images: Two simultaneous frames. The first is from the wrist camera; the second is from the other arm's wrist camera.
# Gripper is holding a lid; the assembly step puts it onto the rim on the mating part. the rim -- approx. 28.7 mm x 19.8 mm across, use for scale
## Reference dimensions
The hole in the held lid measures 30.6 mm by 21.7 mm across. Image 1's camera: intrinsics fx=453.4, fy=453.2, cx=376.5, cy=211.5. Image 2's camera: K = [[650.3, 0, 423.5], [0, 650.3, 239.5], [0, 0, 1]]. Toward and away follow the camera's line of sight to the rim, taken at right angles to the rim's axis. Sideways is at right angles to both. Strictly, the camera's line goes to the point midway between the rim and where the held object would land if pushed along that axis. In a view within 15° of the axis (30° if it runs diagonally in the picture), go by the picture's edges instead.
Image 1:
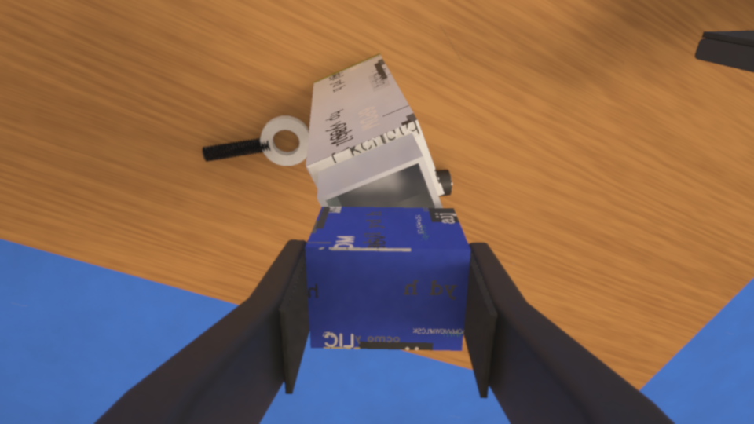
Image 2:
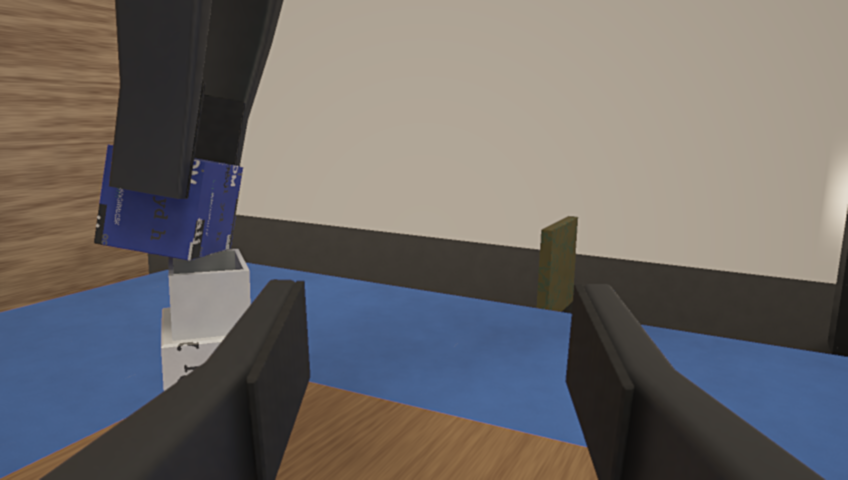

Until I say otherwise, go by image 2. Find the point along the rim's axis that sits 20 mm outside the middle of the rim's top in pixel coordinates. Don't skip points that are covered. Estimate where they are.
(203, 189)

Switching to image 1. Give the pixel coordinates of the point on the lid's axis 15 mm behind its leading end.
(386, 278)

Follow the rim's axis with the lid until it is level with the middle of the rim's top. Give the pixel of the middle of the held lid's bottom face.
(385, 242)

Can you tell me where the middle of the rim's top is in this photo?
(384, 209)

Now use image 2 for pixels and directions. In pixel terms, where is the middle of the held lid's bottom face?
(168, 246)

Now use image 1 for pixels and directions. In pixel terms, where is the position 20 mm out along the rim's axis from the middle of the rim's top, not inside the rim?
(394, 252)

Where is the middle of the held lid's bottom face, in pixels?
(386, 250)

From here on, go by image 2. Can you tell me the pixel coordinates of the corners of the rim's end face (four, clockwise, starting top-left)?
(168, 252), (238, 248), (249, 270), (168, 276)

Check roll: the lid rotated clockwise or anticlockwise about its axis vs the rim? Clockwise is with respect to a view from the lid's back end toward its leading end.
Clockwise

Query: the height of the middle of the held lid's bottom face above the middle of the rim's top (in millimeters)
4.0 mm

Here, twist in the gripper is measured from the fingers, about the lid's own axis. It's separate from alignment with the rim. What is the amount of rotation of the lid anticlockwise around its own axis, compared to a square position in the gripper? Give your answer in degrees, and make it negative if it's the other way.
0

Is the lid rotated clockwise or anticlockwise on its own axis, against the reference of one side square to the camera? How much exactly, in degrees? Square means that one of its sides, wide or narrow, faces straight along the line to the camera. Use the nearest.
Clockwise, 21 degrees

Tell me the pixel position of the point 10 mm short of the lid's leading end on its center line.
(173, 211)

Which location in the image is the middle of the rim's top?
(206, 261)

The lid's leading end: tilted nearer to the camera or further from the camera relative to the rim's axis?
Nearer

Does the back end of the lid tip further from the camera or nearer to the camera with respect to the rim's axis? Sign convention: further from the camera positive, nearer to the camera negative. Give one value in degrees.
3

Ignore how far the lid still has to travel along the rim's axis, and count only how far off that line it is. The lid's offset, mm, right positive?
-9.7 mm

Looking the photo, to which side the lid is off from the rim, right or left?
Left

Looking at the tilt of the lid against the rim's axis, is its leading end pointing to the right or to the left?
Left

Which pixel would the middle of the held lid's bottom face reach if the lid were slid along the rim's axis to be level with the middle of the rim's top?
(169, 260)
